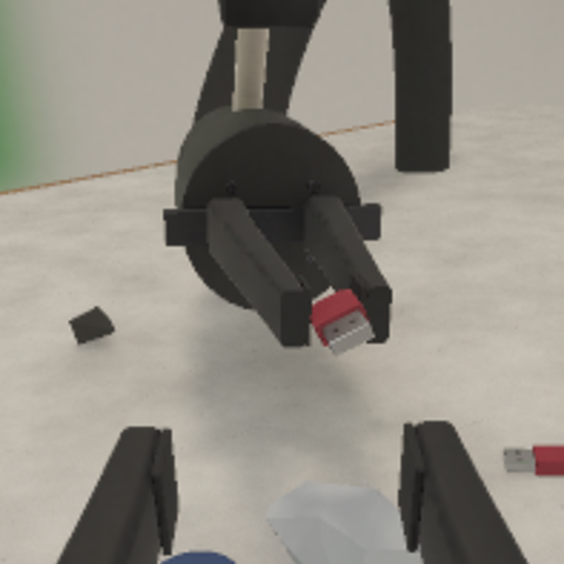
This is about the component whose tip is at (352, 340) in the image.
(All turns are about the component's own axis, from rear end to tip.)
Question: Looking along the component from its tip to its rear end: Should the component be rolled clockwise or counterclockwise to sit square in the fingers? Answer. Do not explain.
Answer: clockwise
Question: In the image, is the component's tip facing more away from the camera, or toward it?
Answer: toward
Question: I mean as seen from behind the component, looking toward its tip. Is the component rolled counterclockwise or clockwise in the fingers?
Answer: clockwise
